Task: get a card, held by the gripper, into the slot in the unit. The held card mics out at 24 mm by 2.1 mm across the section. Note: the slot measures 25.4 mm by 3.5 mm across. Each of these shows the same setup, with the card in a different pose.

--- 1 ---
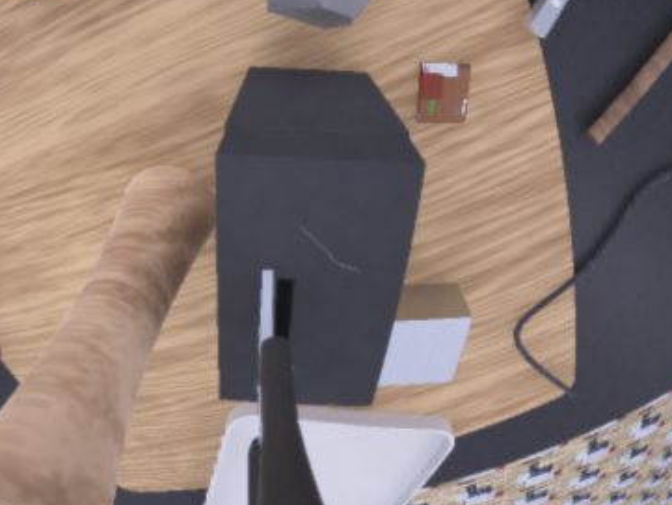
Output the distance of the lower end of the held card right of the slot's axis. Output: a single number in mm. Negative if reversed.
-3.3

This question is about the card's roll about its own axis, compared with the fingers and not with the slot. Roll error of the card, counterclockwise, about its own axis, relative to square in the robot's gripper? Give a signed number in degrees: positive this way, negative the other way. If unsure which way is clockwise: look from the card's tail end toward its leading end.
5

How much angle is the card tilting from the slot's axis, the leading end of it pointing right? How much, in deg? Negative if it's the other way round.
-2

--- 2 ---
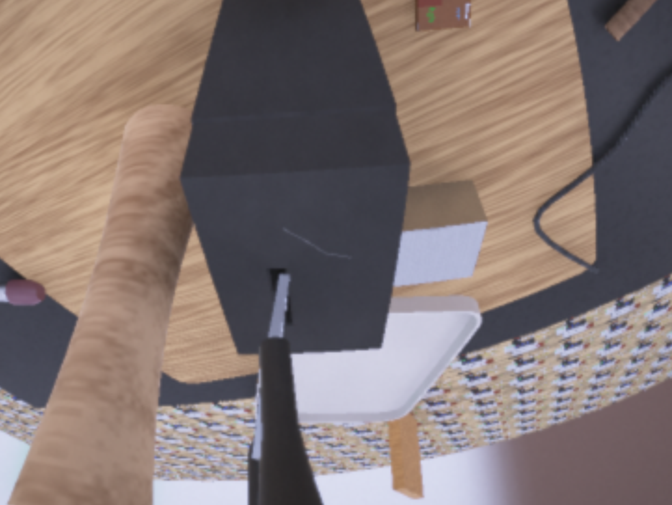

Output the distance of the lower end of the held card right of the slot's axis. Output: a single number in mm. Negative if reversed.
-0.3

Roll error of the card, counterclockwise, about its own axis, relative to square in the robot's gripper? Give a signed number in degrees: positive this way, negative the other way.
0

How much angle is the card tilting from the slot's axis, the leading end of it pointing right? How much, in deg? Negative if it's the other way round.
5

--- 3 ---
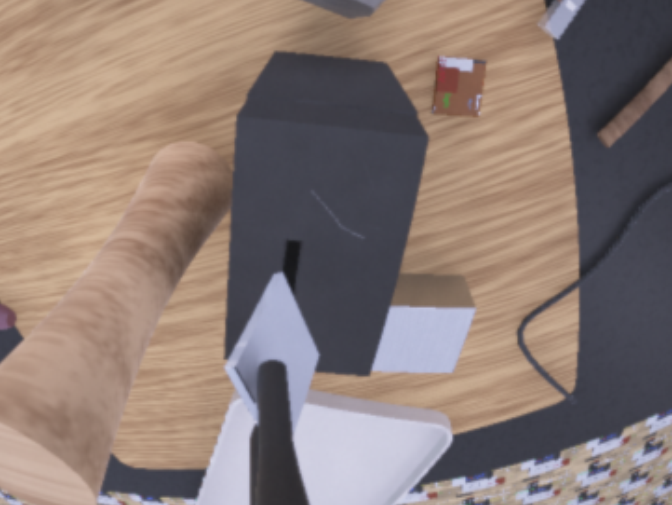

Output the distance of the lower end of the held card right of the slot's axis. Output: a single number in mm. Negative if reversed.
3.2

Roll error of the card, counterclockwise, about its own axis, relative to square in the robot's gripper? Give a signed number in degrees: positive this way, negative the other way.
28

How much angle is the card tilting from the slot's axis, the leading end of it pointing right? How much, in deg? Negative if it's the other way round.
9

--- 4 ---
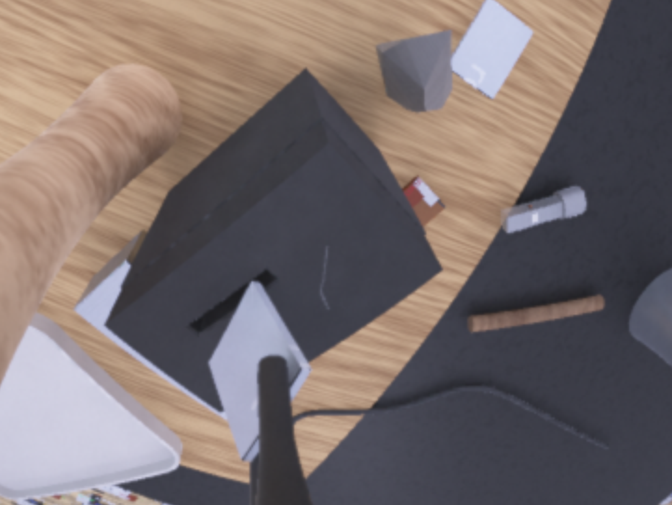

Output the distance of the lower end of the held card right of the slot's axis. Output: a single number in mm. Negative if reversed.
1.2

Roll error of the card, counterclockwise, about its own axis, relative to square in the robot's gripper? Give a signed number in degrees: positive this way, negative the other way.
-24

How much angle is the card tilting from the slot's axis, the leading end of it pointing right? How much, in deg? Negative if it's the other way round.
-17

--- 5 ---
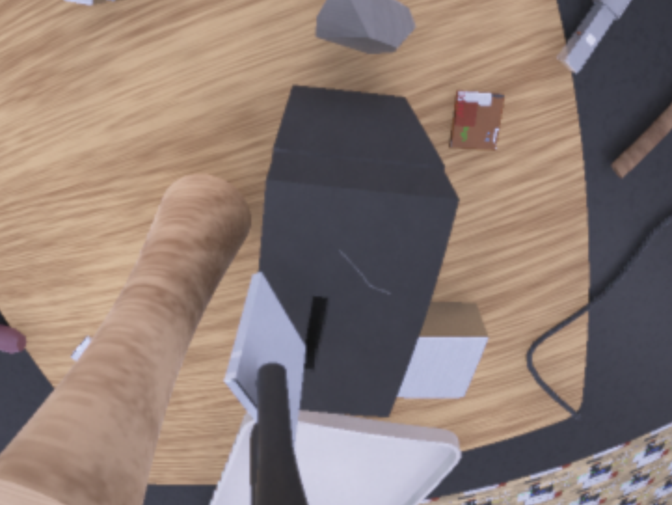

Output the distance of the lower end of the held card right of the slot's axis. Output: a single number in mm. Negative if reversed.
-8.4

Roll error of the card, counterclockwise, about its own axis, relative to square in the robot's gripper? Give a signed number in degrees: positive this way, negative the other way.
30

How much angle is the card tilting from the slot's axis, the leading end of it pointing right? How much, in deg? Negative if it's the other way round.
0

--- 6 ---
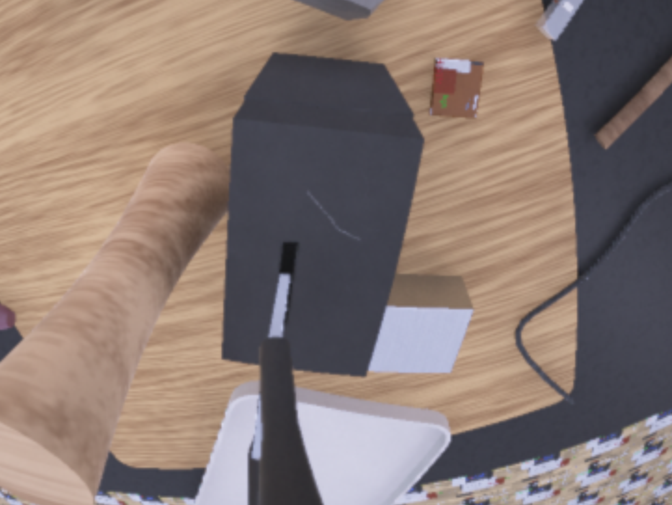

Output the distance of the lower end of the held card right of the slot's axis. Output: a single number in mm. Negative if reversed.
0.0

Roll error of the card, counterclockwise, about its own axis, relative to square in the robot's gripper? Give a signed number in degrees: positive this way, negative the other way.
0

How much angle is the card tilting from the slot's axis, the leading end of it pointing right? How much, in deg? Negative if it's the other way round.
0

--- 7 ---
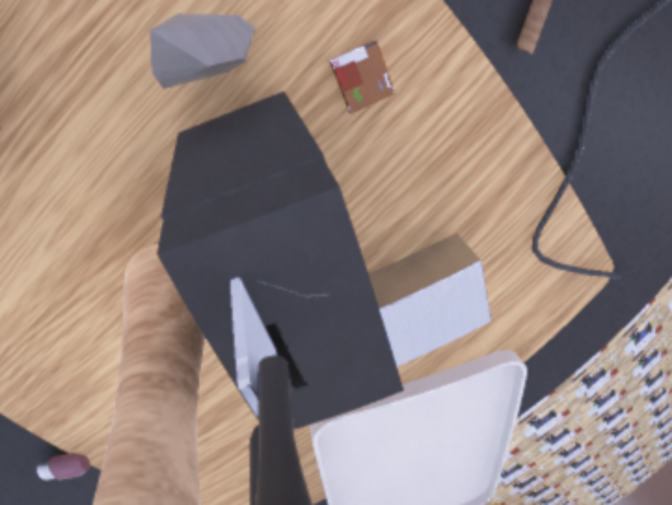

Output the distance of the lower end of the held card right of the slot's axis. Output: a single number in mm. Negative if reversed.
-5.7

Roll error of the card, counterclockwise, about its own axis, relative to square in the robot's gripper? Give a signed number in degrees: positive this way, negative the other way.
24

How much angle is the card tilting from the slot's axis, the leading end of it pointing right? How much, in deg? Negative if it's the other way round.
0

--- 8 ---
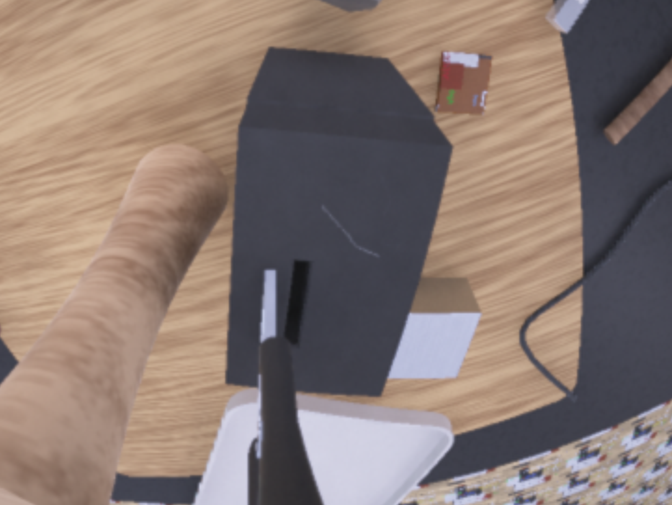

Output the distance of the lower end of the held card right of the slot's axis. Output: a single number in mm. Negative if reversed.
-6.3

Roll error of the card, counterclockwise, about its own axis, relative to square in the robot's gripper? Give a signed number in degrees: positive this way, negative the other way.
1

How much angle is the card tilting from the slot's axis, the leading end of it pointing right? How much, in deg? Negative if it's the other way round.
-4
